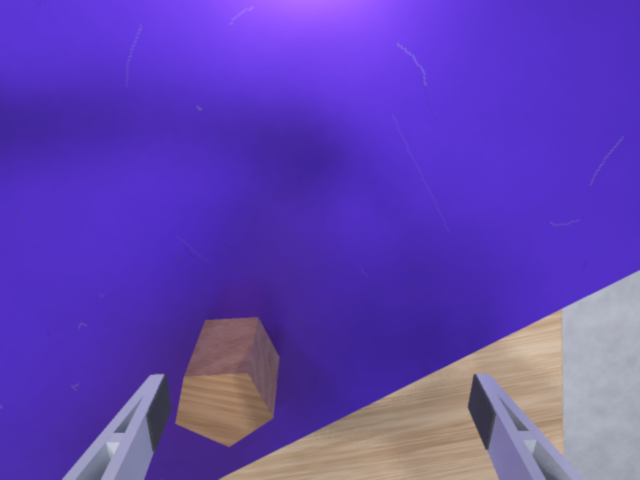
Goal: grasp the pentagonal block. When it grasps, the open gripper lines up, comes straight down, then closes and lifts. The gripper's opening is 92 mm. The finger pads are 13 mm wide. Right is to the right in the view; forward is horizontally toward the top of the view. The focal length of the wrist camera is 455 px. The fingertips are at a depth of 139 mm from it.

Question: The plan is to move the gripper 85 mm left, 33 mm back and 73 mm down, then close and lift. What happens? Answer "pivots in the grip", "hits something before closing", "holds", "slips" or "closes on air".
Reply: hits something before closing

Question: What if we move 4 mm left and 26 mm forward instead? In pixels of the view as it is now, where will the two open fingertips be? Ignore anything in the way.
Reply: (143, 319) and (469, 319)

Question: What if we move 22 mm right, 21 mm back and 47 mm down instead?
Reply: (261, 351) and (480, 351)
